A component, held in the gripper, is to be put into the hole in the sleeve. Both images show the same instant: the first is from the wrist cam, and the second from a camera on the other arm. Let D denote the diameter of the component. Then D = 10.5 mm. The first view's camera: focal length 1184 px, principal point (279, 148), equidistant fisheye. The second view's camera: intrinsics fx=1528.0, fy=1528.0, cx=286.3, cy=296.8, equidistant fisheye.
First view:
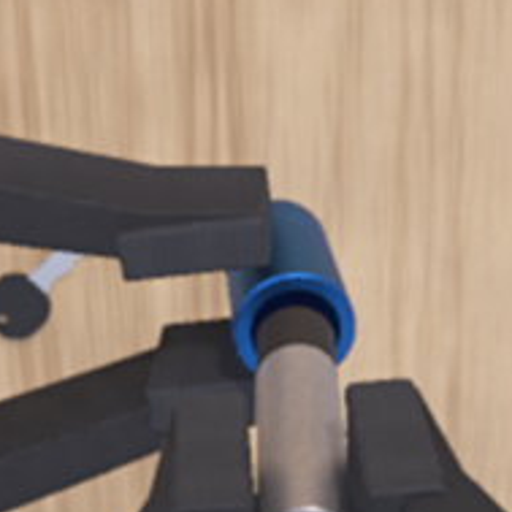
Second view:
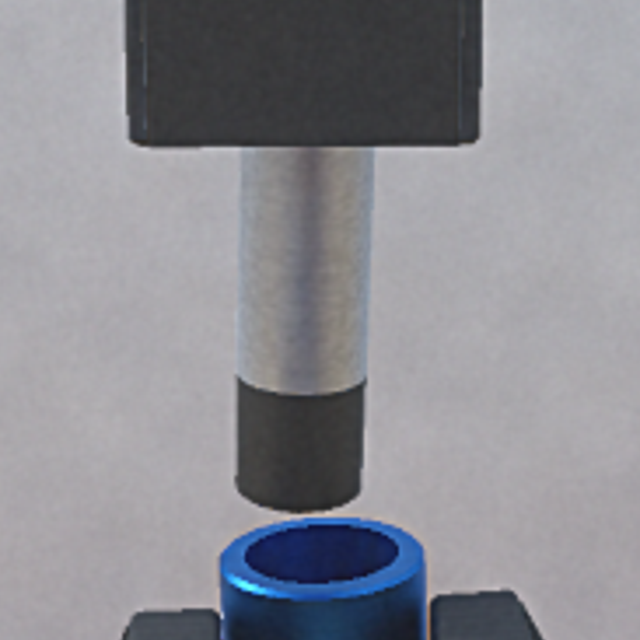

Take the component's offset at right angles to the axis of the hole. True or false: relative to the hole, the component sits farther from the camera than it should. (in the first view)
False
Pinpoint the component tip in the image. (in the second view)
(298, 489)
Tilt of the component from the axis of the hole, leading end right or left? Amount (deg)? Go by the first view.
5.2° right
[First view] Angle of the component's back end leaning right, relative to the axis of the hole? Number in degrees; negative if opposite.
-5.2
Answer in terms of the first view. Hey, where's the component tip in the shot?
(295, 339)
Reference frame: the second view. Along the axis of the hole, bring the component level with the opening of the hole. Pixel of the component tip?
(301, 555)
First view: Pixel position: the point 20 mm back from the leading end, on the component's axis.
(299, 421)
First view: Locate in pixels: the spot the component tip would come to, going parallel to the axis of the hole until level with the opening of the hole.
(290, 321)
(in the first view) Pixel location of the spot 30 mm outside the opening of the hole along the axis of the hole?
(322, 438)
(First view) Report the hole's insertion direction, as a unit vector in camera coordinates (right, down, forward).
[-0.09, -0.28, 0.96]
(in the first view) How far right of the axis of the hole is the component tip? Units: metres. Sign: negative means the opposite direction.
0.000
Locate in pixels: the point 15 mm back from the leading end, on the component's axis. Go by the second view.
(303, 317)
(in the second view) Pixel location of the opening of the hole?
(321, 552)
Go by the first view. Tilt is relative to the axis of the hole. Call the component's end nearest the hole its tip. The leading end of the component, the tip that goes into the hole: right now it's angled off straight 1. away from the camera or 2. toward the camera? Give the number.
2
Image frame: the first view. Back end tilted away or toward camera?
away
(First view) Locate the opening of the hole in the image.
(295, 331)
